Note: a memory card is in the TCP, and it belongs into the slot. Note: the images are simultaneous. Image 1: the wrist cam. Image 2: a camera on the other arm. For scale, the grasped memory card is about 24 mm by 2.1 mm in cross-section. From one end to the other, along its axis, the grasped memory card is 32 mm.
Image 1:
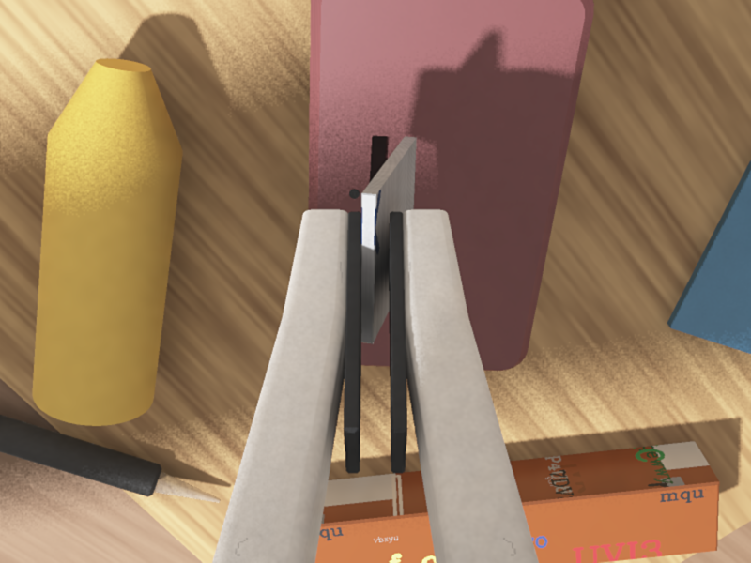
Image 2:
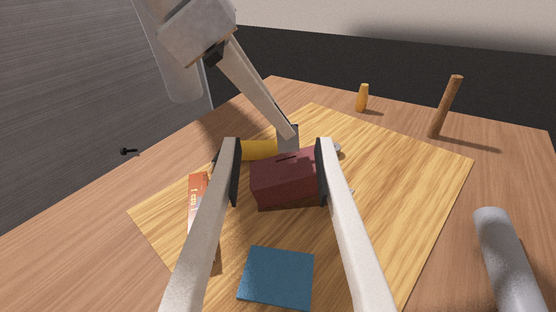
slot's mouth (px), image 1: (376, 194)
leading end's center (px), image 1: (408, 202)
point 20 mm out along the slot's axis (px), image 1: (377, 252)
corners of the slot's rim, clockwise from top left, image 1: (372, 135), (389, 136), (381, 248), (365, 247)
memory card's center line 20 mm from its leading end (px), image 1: (384, 242)
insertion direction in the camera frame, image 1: [0.00, -0.59, 0.81]
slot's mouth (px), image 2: (285, 158)
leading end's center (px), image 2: (289, 151)
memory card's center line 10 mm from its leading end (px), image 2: (288, 143)
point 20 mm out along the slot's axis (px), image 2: (281, 145)
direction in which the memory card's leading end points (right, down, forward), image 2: [0.10, 0.90, 0.43]
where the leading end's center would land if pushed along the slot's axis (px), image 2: (291, 160)
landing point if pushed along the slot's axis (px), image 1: (406, 167)
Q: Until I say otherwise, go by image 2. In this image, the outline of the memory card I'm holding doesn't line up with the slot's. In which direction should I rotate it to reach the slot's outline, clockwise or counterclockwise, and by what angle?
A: Clockwise, 3°.
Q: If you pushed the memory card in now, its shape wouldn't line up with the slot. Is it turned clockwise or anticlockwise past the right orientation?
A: It's turned anticlockwise past it.
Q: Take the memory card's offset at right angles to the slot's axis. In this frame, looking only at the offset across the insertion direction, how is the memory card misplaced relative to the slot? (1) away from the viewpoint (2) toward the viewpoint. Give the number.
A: 2
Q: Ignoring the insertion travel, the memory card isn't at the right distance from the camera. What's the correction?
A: Move it farther from the camera.
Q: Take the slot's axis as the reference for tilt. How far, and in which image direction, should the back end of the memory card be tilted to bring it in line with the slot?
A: 12° to the left
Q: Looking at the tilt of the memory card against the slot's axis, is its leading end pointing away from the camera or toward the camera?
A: toward
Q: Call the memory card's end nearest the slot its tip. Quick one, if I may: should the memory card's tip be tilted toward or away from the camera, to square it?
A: Away
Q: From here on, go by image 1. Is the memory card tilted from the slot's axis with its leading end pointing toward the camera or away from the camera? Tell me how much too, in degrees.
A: away, 12°
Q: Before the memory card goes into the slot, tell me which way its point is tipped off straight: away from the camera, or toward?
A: Away
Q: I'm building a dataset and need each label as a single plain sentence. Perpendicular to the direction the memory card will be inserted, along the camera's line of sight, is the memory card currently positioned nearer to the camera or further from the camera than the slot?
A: It is positioned nearer to the camera.
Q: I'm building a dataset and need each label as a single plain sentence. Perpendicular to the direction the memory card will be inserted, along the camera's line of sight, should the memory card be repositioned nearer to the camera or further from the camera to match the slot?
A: It should be repositioned further from the camera.
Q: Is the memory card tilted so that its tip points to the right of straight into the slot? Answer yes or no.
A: yes
